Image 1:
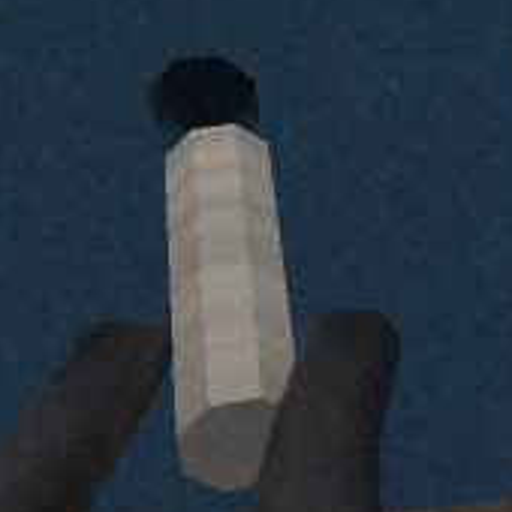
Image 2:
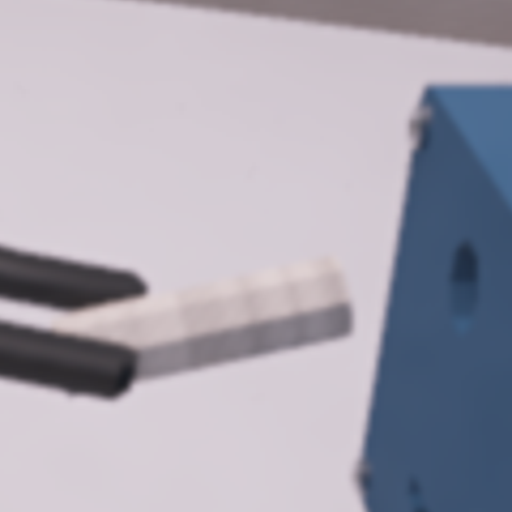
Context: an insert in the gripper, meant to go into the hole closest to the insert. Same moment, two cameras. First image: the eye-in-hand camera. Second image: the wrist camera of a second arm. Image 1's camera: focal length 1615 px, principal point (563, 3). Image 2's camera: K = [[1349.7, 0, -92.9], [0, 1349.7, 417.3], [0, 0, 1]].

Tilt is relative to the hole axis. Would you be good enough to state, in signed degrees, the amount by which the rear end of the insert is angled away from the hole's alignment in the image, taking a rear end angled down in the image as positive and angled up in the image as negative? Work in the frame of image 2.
+13°
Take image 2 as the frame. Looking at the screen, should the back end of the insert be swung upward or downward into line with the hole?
upward
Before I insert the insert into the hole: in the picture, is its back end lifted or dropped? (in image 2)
Dropped
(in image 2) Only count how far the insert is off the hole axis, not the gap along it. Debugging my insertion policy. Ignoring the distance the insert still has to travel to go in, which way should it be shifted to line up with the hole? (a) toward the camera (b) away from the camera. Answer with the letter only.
b
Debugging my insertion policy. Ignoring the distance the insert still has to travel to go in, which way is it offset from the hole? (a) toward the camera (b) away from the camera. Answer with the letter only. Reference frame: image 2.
a
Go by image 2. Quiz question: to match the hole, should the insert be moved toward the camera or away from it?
Away from it
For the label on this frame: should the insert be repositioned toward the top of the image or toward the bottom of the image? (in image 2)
Top
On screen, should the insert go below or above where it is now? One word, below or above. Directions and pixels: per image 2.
above
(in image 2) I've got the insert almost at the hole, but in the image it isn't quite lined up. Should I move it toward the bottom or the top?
top
